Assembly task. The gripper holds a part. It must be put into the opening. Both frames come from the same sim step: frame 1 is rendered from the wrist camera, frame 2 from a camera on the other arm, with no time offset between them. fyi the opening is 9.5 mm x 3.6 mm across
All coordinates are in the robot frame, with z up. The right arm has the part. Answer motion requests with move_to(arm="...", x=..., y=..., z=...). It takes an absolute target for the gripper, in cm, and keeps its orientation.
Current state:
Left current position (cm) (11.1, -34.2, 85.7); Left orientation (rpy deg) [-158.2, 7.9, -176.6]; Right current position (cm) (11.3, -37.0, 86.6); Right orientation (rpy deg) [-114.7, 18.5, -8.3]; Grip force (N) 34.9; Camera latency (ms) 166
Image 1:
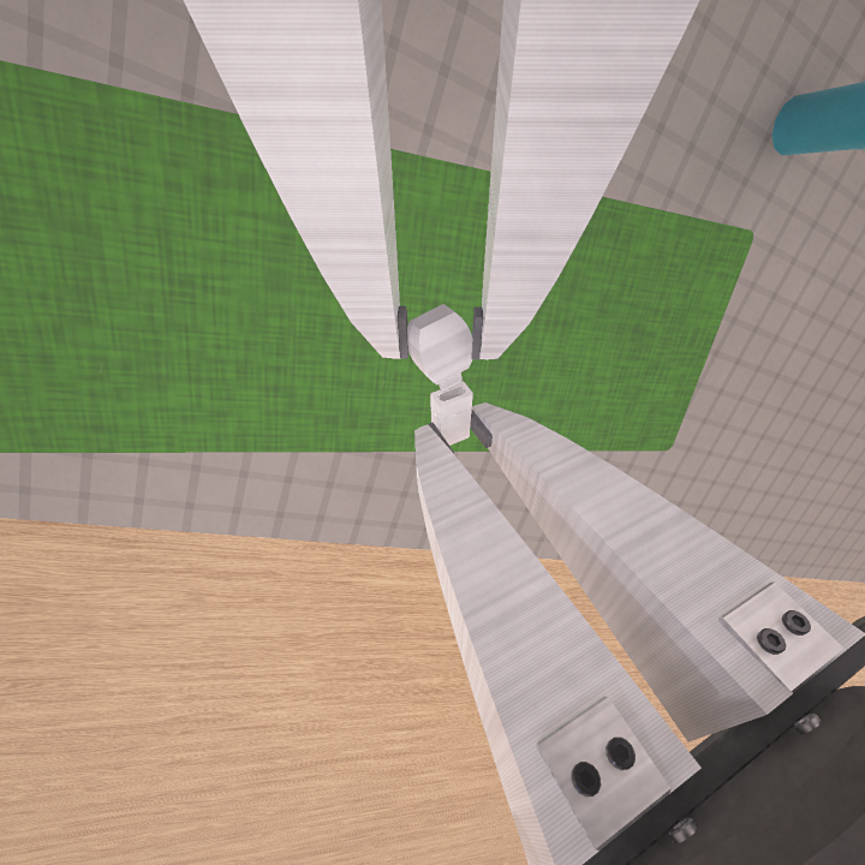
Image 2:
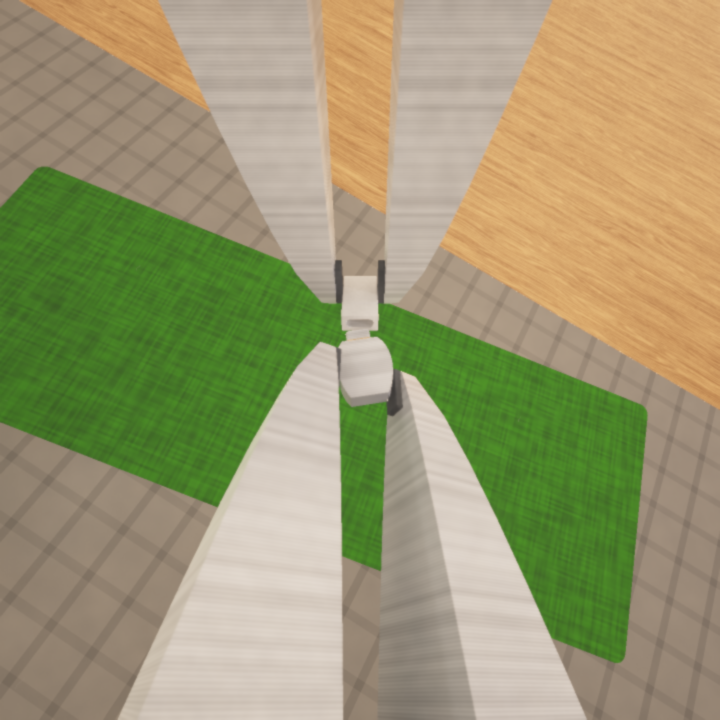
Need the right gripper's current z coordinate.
86.6

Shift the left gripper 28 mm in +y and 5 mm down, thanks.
move_to(arm="left", x=11.1, y=-31.4, z=85.2)
